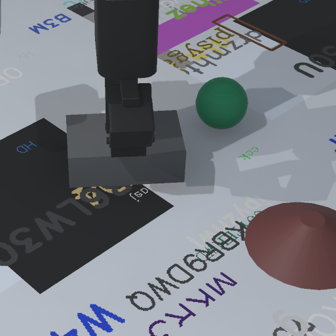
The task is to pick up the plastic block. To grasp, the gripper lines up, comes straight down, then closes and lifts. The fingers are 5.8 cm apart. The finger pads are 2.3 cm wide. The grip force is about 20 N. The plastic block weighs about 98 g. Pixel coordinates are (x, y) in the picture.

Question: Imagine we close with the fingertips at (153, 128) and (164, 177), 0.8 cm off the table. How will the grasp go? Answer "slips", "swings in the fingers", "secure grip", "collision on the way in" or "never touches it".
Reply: secure grip
